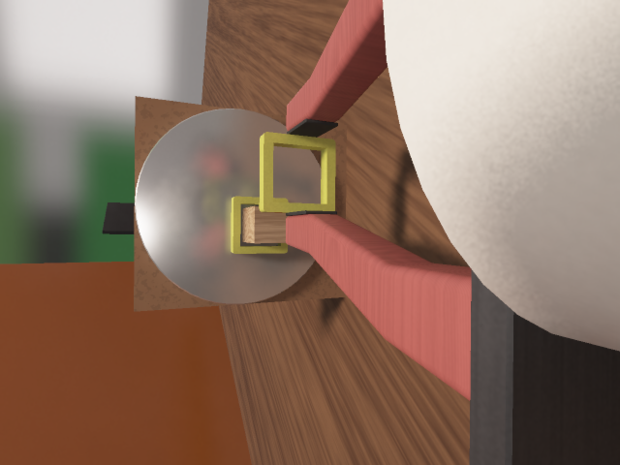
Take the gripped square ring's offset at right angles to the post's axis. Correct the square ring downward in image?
Yes

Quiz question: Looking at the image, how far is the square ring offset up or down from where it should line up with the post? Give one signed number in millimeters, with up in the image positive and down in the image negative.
+16.5 mm
